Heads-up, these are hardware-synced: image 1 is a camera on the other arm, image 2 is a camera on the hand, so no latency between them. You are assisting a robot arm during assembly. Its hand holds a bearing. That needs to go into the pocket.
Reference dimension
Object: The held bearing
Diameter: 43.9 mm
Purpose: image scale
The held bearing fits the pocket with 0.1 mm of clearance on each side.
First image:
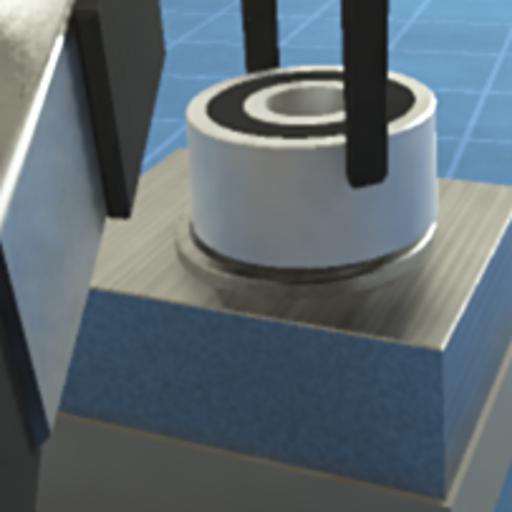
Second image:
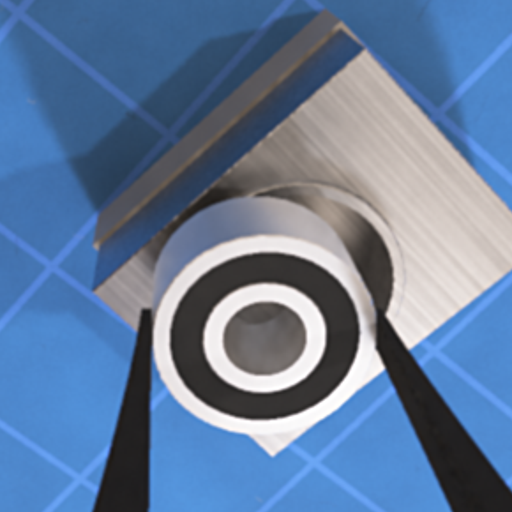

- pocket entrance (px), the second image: (296, 286)
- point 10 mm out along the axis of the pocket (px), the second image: (303, 307)
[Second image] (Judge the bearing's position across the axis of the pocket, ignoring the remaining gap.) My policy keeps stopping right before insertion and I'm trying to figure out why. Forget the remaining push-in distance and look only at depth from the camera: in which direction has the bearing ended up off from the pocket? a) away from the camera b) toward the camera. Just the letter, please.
b
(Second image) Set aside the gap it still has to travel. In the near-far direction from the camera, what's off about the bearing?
It's too near the camera.
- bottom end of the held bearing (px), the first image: (315, 209)
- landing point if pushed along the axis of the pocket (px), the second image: (249, 277)
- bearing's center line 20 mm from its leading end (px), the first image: (310, 102)
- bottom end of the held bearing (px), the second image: (252, 290)
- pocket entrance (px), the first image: (305, 218)
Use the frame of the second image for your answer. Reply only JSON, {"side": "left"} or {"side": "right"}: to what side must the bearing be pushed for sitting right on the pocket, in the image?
{"side": "right"}
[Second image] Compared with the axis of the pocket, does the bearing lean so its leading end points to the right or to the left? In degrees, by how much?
left, 0.4°
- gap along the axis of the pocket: 6.4 mm
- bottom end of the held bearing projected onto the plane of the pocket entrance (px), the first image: (316, 243)
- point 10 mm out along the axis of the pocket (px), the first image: (303, 168)
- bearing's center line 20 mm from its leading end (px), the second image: (264, 338)
